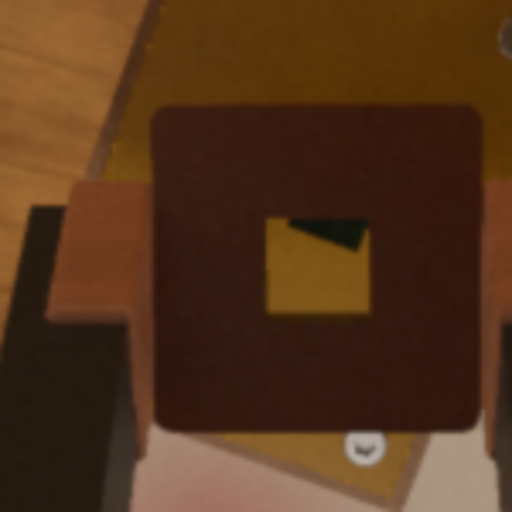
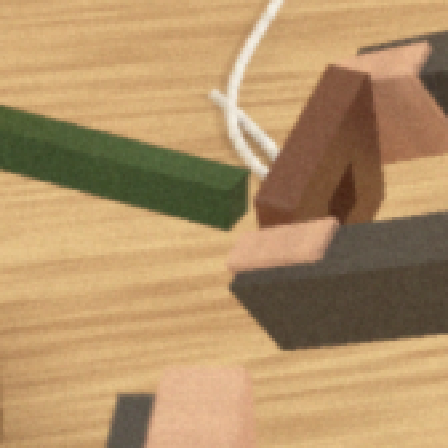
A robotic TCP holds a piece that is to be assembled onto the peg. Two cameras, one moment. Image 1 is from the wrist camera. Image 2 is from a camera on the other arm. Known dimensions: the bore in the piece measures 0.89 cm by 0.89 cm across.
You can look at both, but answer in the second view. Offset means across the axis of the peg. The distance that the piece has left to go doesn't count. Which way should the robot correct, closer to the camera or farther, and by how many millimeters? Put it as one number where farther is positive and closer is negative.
+2 mm
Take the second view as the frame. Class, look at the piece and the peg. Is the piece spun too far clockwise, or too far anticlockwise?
anticlockwise
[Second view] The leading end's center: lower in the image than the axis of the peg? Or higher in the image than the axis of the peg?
higher
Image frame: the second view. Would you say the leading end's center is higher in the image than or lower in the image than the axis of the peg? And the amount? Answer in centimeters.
higher, 0.4 cm
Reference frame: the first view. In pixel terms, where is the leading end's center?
(318, 261)
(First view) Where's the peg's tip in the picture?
(335, 204)
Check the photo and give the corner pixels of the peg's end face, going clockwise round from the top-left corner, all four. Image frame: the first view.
(313, 154), (385, 181), (358, 253), (286, 226)
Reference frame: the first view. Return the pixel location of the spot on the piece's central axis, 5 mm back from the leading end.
(317, 268)
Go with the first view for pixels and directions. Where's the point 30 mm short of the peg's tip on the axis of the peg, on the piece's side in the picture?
(332, 240)
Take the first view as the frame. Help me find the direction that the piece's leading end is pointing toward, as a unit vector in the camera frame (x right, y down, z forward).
[0.00, -0.12, 0.99]
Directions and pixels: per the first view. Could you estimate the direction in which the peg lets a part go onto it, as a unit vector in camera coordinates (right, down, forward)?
[0.00, -0.12, 0.99]
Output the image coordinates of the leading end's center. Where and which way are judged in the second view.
(302, 192)
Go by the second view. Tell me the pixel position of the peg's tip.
(239, 201)
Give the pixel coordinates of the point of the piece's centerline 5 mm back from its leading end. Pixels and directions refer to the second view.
(333, 200)
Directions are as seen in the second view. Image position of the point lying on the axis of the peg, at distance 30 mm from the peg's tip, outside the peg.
(425, 250)
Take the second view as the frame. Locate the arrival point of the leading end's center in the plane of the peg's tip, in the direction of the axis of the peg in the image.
(239, 175)
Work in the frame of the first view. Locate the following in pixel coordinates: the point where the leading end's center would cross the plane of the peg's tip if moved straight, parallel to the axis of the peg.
(319, 248)
